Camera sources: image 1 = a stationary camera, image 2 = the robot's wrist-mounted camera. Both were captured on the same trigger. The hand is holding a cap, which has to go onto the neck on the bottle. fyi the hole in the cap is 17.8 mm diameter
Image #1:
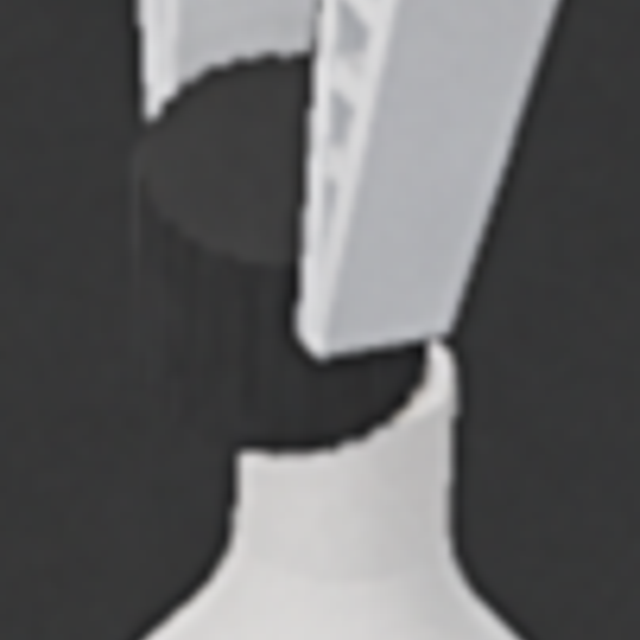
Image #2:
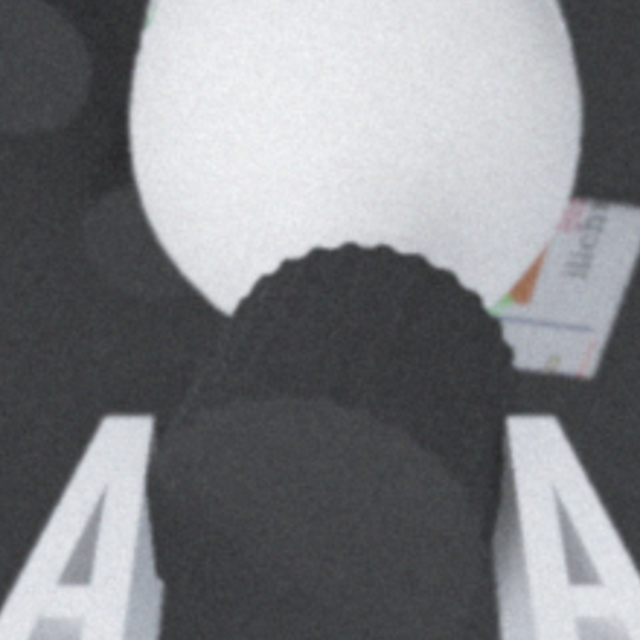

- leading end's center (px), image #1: [283, 350]
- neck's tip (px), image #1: [348, 367]
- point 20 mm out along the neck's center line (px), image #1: [356, 139]
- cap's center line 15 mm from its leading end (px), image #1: [287, 208]
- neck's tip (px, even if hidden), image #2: [363, 416]
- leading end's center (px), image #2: [368, 382]
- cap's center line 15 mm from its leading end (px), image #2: [326, 499]
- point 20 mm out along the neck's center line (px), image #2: [369, 600]
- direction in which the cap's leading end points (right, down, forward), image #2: [0.21, -0.64, 0.74]
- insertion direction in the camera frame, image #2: [0.00, -0.73, 0.69]
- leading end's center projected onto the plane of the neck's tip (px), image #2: [367, 359]
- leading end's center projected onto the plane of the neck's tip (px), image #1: [282, 382]
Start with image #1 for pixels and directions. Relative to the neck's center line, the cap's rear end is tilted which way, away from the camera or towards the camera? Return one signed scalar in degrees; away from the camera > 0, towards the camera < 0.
-14
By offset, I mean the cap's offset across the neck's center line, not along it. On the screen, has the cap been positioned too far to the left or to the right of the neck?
It has been positioned too far to the left.
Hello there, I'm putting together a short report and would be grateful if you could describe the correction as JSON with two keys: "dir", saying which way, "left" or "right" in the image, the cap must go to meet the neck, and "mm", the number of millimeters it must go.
{"dir": "right", "mm": 5}
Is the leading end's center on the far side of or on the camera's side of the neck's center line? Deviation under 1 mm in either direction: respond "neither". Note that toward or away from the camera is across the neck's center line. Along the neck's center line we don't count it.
camera's side
